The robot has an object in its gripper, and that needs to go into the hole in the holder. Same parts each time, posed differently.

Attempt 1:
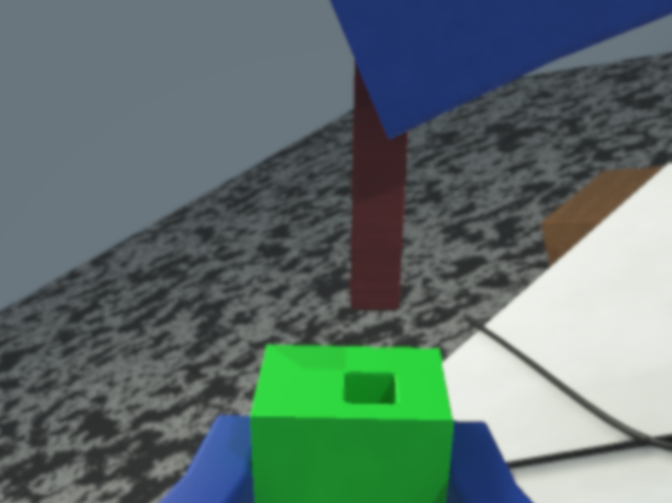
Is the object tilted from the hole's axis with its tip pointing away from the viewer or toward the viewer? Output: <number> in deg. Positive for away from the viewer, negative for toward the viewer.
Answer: 0
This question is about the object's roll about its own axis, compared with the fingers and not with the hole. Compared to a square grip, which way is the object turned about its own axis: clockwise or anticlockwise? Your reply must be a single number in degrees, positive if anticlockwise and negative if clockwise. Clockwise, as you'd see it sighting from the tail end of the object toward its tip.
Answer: 0
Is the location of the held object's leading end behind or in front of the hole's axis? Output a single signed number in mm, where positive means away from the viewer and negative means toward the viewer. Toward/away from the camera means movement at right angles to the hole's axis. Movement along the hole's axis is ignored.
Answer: 0.0
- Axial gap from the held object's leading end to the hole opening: 15.1 mm

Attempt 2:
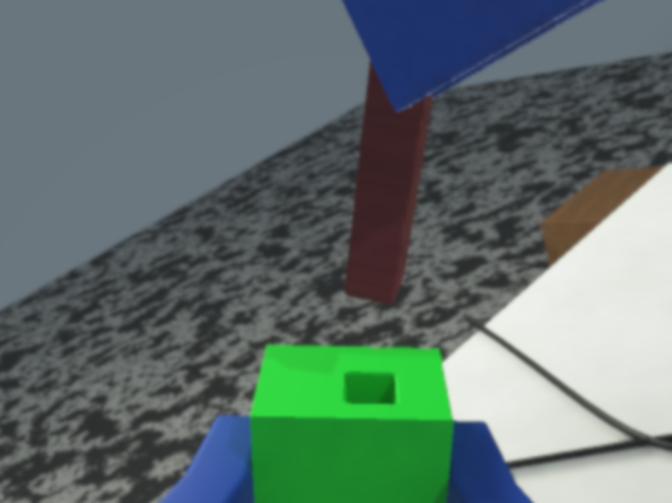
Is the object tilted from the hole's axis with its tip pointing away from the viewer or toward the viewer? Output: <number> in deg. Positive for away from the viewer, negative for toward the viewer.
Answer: 8
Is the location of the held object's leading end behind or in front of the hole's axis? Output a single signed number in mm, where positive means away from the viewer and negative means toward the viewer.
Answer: -3.1
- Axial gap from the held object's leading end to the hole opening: 18.5 mm

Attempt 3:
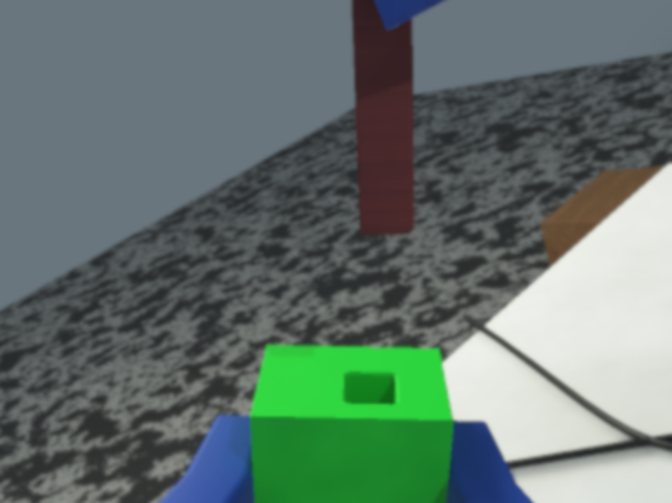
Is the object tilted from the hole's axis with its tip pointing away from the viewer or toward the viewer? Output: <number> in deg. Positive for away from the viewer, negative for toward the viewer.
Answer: -6
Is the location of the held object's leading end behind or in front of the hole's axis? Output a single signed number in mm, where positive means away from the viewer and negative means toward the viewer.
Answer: -5.0
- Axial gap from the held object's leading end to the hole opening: 27.8 mm

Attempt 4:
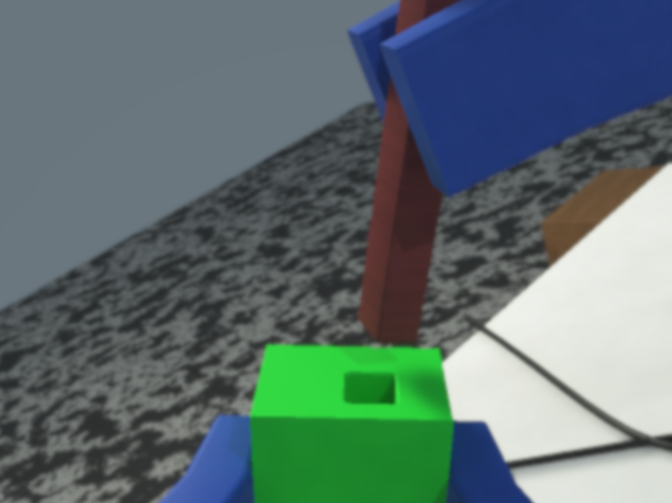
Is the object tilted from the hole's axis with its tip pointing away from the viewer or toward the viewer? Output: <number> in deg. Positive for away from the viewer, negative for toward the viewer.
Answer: 0
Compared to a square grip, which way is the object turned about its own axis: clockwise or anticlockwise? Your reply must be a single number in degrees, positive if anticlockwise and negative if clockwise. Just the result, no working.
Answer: 6
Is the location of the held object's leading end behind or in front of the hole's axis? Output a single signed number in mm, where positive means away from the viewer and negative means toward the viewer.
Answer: 10.3
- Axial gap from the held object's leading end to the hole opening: 5.4 mm

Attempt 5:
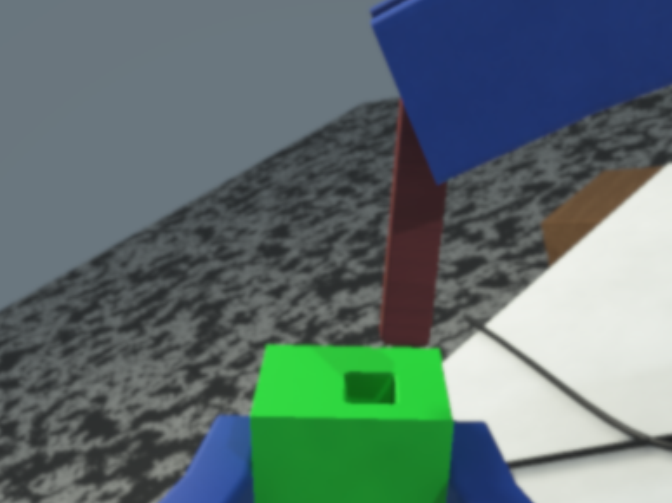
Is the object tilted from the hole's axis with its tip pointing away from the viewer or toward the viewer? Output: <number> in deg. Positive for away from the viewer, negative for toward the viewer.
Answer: -10
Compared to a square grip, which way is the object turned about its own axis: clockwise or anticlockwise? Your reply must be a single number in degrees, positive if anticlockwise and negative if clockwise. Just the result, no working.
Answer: 0
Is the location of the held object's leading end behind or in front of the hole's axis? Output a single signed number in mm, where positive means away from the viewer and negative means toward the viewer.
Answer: -0.8
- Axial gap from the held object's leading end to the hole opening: 9.1 mm

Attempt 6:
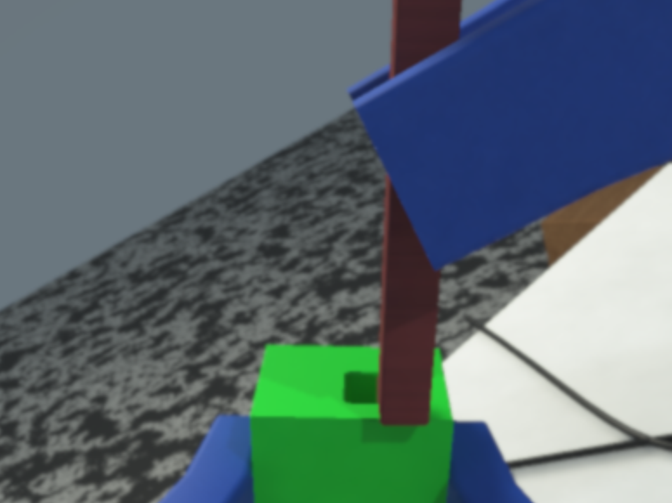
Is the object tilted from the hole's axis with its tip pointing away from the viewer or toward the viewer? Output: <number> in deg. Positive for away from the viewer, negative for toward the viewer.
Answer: 0
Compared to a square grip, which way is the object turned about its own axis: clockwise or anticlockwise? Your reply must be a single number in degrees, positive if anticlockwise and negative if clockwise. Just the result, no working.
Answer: -2
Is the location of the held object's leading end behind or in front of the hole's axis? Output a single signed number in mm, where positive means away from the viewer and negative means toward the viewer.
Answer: -9.7
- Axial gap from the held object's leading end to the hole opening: 0.9 mm
